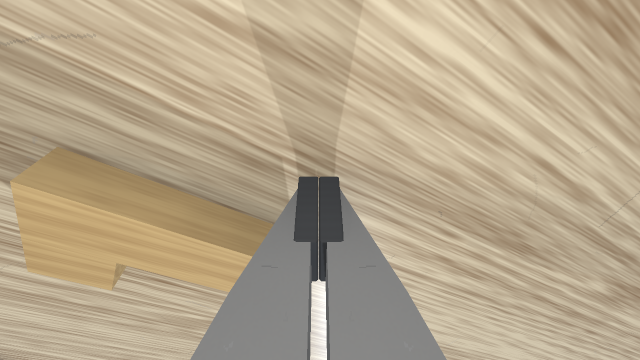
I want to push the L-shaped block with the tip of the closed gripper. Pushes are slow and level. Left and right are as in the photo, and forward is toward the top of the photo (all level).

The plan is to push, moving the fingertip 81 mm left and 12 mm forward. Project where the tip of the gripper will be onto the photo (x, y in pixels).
[56, 170]

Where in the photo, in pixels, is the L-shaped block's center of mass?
[155, 237]

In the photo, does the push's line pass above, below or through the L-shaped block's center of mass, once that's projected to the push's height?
Above it

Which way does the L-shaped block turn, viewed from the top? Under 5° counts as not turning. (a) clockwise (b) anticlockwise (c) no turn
b

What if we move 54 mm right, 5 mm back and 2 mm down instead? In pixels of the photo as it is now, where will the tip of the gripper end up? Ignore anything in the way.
[472, 204]

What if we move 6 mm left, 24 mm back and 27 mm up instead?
[300, 313]
